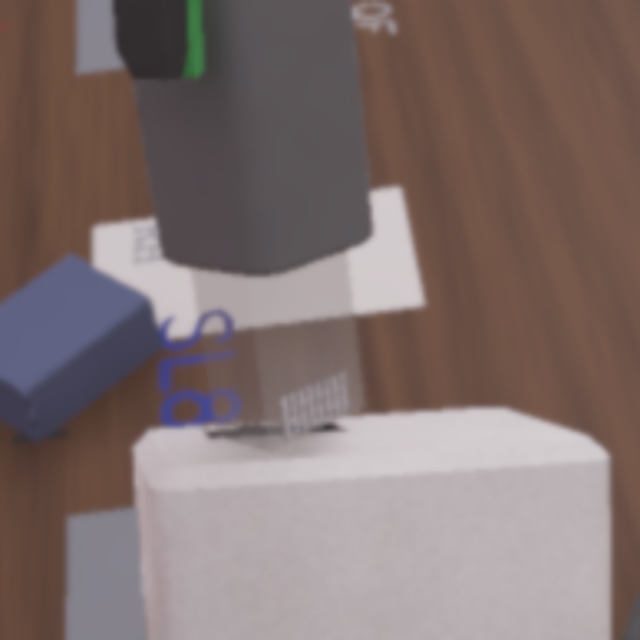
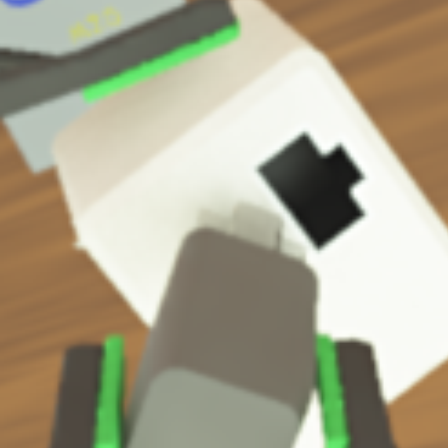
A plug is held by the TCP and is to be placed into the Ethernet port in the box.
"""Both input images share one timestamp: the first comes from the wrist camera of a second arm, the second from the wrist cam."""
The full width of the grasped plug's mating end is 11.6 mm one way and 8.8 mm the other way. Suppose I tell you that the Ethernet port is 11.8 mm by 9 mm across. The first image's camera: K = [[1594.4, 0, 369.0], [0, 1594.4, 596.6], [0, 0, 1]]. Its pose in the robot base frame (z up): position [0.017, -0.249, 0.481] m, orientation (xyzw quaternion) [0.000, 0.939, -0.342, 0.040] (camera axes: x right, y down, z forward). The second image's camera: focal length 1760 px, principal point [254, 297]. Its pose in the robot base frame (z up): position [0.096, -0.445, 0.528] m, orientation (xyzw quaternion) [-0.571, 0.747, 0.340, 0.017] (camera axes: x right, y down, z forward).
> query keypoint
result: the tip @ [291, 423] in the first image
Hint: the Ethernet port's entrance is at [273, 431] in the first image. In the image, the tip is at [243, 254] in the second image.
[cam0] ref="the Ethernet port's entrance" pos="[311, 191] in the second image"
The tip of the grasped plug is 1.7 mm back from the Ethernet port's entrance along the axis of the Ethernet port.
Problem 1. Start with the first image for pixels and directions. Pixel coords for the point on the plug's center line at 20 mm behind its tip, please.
[260, 190]
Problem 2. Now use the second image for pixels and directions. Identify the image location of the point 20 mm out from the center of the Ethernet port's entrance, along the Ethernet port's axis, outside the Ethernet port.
[357, 248]
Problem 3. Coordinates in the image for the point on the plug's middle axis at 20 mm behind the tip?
[231, 327]
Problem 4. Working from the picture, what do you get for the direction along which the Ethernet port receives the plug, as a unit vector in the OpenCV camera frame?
[-0.18, -0.32, 0.93]
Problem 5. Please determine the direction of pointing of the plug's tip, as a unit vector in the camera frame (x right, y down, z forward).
[0.05, -0.36, 0.93]
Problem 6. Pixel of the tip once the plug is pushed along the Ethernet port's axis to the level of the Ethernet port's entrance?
[240, 249]
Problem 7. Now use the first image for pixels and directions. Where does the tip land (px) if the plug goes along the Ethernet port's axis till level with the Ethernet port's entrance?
[292, 442]
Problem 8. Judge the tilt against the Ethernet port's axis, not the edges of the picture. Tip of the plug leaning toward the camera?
No
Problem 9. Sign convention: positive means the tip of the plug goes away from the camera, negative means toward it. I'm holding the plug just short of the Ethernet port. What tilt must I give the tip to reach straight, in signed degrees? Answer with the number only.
-13
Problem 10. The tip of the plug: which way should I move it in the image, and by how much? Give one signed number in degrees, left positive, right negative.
4°
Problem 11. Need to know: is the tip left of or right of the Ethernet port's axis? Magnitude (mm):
1.6 mm right
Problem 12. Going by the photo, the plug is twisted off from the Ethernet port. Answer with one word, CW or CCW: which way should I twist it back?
CW
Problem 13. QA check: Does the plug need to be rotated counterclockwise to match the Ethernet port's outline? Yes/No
No
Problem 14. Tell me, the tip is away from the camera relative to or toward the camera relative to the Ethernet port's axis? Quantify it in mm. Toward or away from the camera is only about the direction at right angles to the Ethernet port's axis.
9.3 mm toward
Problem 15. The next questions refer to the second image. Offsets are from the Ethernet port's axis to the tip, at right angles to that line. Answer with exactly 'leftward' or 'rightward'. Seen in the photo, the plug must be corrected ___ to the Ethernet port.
rightward
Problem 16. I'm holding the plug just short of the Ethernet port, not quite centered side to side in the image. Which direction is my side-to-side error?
Leftward.
